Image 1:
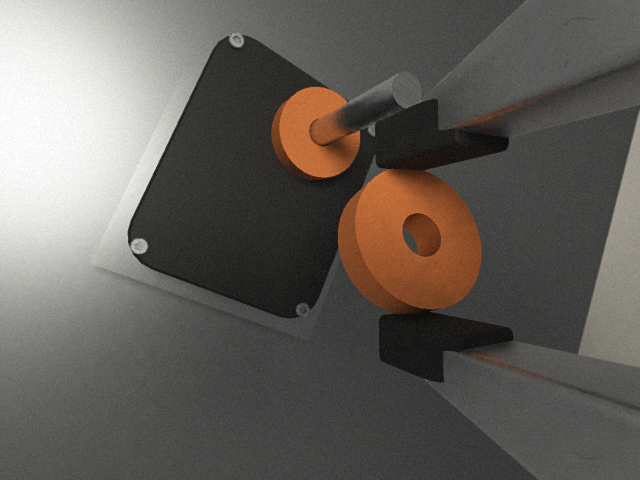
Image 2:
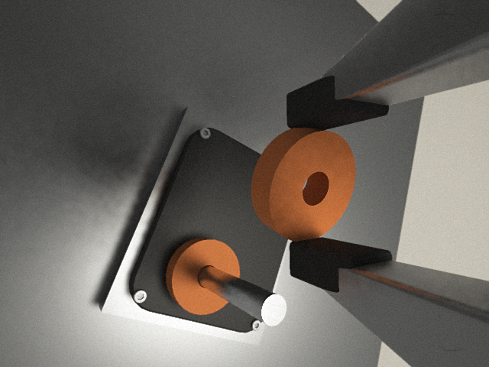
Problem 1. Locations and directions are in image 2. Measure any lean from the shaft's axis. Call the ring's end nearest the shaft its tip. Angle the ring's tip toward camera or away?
away
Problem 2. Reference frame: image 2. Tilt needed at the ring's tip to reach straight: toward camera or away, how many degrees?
Away, 7°
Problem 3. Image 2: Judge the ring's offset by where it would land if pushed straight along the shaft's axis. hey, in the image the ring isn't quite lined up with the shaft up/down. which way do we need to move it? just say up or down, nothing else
down
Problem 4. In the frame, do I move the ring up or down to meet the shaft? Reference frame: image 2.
down
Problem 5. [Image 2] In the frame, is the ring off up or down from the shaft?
up
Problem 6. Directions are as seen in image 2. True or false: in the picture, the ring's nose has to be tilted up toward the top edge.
False
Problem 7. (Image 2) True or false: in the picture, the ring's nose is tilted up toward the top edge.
True
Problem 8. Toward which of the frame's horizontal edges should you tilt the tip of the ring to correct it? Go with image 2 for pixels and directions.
Toward the bottom edge
